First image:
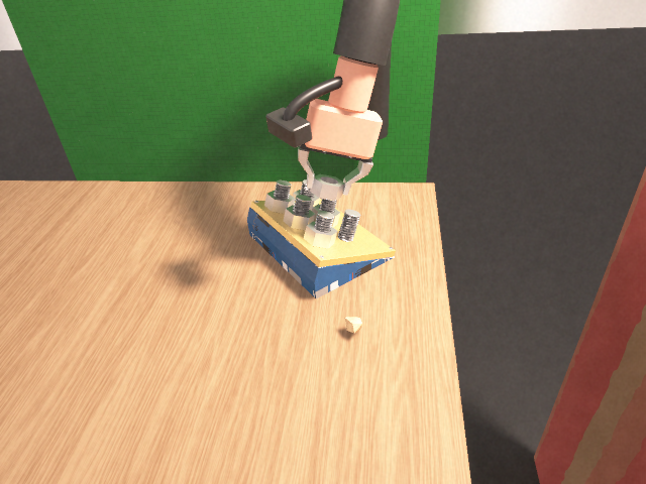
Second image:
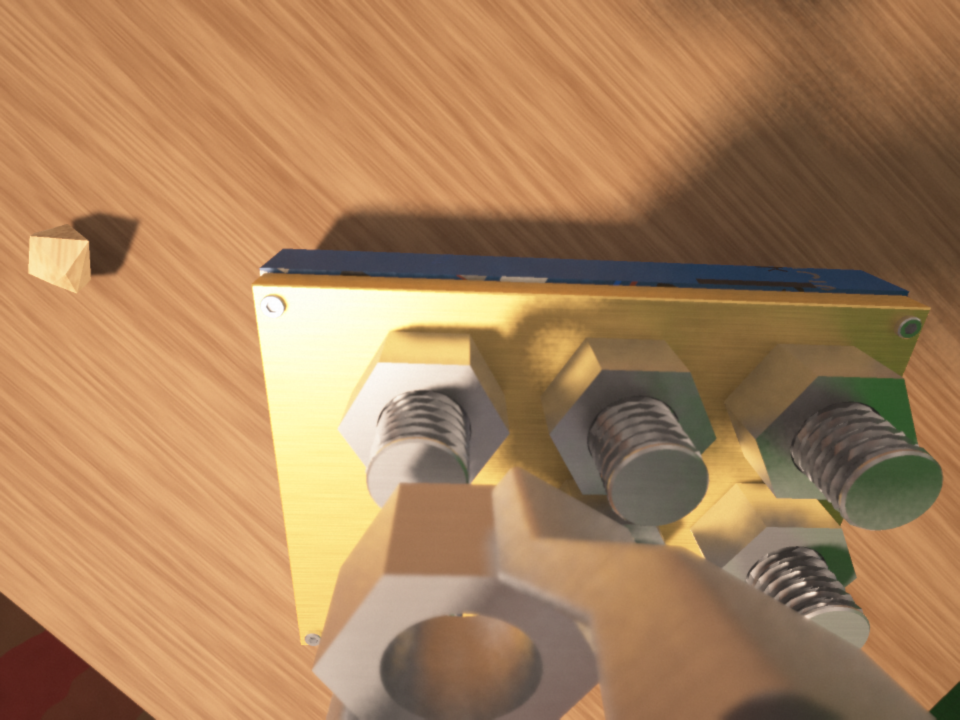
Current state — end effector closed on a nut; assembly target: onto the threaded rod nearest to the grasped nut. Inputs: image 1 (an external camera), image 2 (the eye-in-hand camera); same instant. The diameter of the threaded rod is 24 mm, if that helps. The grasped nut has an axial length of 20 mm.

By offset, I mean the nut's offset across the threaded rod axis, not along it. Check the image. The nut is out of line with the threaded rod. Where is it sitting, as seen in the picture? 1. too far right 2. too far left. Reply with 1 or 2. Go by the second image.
1
